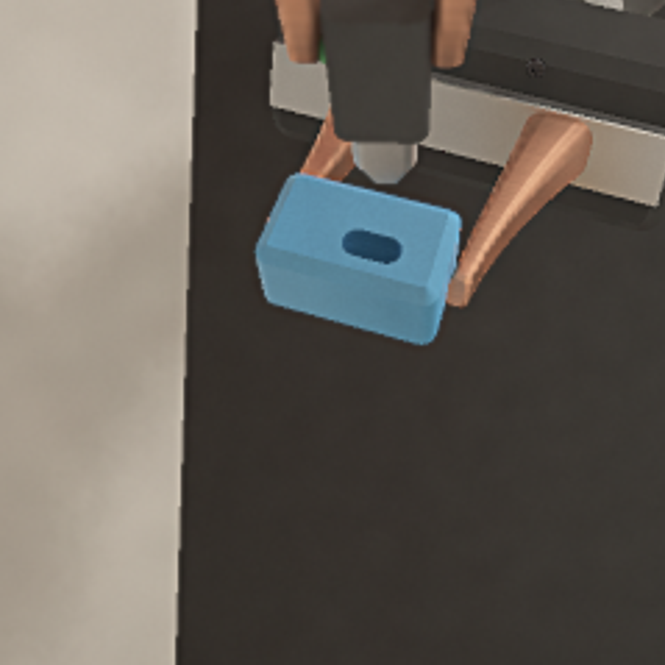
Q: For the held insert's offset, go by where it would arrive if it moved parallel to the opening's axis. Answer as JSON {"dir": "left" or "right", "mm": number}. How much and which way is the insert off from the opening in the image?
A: {"dir": "right", "mm": 3}
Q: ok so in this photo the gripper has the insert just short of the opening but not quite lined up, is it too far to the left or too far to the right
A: too far to the right
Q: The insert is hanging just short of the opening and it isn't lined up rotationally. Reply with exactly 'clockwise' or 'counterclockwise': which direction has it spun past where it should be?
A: counterclockwise
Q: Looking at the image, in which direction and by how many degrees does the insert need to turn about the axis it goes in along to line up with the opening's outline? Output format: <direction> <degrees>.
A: clockwise 13
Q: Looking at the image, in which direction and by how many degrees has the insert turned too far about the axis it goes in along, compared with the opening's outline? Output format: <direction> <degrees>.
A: counterclockwise 13
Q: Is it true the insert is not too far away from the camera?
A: Yes
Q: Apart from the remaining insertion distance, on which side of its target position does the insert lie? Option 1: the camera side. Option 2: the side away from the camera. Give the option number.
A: 1
